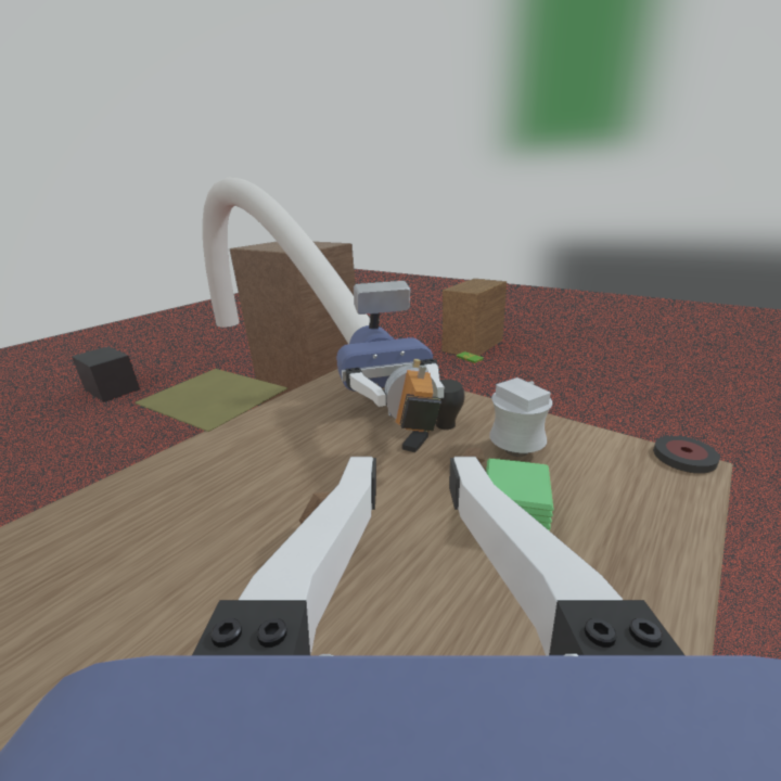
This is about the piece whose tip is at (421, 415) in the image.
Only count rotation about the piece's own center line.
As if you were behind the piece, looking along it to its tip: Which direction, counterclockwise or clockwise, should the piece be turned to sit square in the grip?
Clockwise

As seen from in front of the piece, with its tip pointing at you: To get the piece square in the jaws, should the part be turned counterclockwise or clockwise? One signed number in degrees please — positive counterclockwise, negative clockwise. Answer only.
12

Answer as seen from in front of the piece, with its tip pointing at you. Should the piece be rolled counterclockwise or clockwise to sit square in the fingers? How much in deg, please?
12° counterclockwise
